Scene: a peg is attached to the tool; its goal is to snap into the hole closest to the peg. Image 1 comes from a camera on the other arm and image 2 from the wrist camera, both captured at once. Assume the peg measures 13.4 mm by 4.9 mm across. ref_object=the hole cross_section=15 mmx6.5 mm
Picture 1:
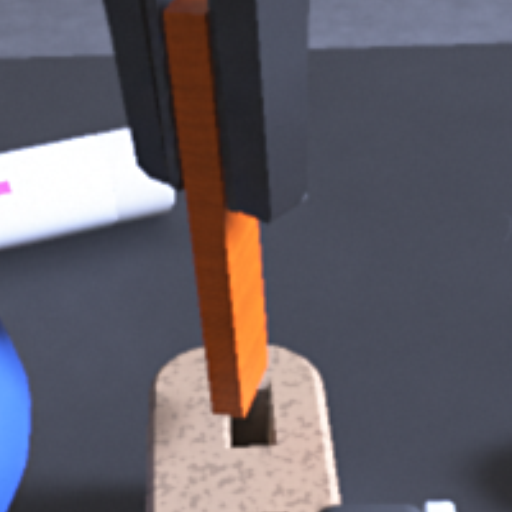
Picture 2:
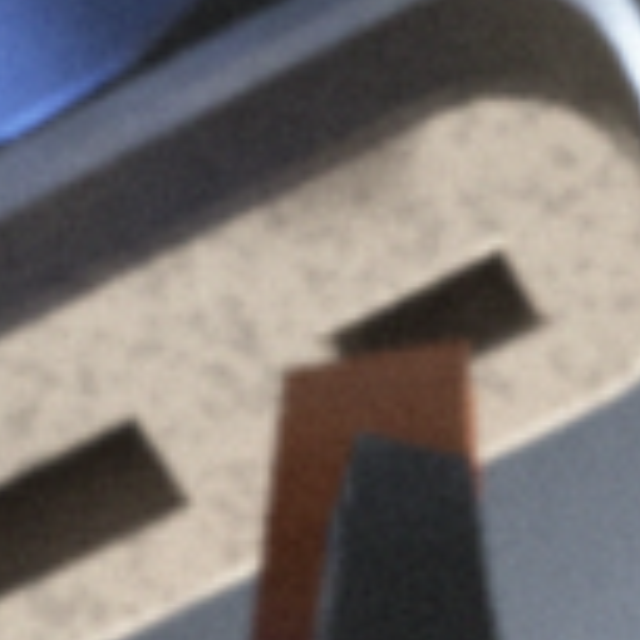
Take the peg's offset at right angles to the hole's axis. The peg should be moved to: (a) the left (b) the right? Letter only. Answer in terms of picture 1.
b

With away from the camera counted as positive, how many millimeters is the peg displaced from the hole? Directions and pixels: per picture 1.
-4.0 mm

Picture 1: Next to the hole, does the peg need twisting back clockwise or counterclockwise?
counterclockwise

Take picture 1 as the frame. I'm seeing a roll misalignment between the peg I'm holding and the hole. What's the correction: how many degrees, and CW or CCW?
19° CCW

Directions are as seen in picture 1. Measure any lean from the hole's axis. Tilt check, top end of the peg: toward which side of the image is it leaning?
Left

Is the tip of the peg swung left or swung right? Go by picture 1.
It's swung right.

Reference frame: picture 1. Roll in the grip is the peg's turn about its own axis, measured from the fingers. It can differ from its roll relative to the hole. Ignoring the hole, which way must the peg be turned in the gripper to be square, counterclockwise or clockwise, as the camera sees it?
It must be turned clockwise in the gripper.

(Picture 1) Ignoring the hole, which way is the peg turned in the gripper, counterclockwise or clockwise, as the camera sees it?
It's turned counterclockwise in the gripper.

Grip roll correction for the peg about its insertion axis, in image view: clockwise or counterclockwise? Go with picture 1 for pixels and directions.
clockwise
